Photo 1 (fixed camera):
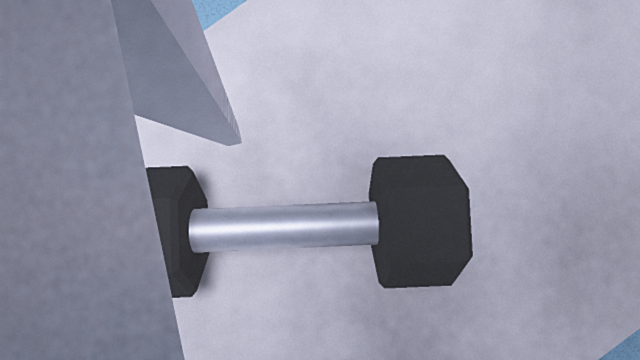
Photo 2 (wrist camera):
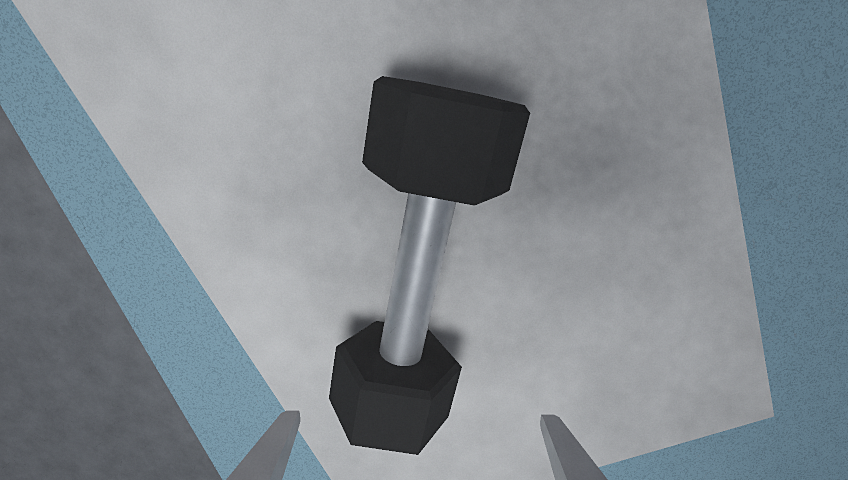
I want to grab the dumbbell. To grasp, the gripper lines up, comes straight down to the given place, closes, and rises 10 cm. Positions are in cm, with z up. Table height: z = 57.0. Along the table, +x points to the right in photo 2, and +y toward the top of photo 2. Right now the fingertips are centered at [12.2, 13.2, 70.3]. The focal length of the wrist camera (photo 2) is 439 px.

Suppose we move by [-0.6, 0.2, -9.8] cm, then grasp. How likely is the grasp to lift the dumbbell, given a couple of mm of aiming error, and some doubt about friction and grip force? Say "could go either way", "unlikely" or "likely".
could go either way

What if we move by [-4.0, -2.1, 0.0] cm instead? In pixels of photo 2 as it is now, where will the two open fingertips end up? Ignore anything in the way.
[185, 464] and [413, 468]
